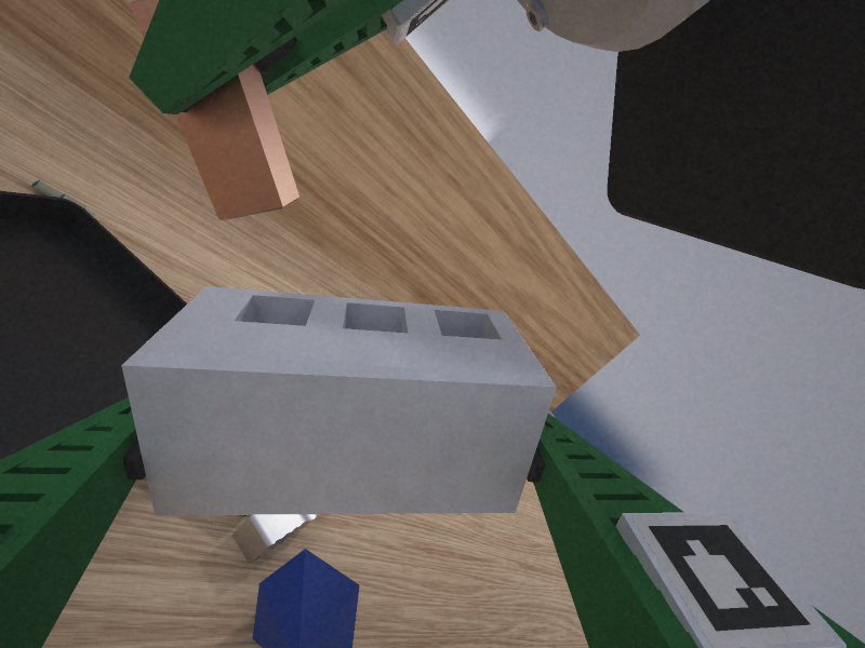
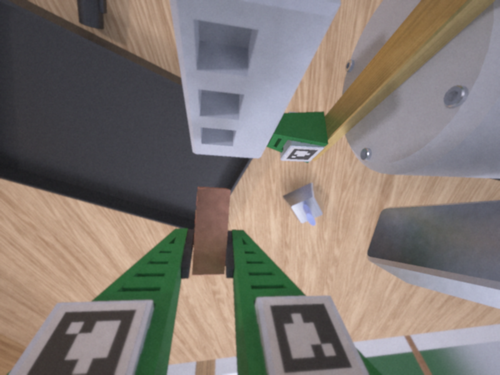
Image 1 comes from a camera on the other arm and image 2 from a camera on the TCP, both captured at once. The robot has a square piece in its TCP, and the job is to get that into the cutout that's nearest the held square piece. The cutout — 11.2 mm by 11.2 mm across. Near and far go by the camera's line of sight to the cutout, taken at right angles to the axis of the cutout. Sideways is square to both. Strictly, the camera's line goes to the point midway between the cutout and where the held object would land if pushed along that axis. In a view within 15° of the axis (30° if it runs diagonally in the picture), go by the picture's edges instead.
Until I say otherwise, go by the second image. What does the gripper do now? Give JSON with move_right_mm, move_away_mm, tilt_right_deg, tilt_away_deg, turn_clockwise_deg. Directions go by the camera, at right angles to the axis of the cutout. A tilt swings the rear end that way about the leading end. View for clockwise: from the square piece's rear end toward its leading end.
{"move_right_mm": 0.7, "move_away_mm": -2.1, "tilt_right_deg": 1, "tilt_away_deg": -18, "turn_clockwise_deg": -4}
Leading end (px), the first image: [262, 209]
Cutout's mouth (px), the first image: [277, 309]
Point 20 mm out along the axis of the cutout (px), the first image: [274, 193]
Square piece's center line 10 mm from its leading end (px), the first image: [238, 141]
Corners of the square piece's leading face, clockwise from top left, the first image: [219, 221], [244, 209], [300, 198], [283, 208]
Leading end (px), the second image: [213, 188]
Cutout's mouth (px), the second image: [218, 137]
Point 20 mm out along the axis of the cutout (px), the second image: [215, 195]
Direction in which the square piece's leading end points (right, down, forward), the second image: [0.08, -1.00, -0.02]
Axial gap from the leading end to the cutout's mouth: 17.2 mm
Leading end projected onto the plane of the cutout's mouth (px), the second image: [215, 140]
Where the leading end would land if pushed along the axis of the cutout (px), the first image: [266, 307]
